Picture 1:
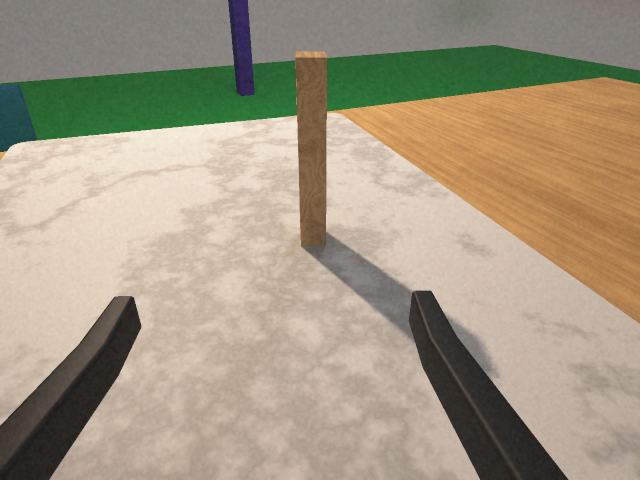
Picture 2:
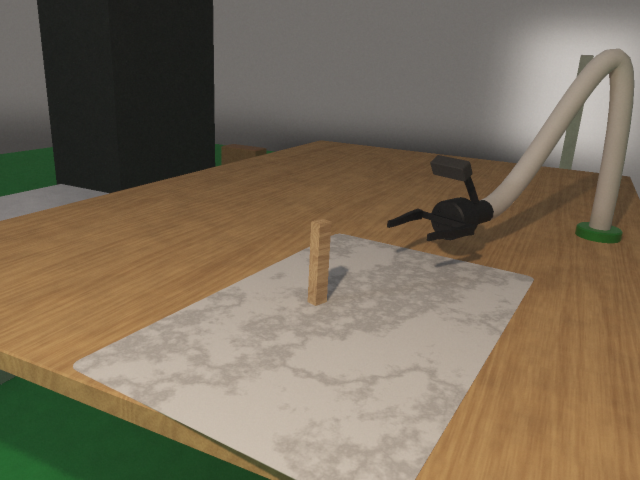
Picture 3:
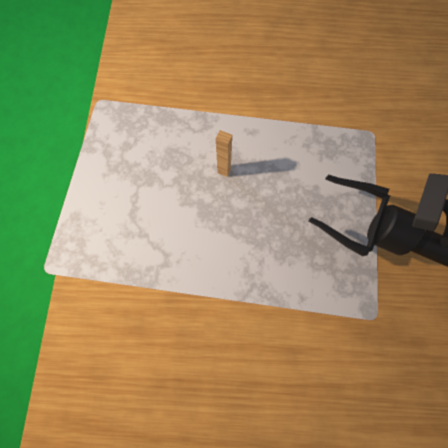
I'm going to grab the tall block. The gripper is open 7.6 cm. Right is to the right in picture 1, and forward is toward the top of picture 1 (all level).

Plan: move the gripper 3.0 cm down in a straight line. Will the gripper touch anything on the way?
No
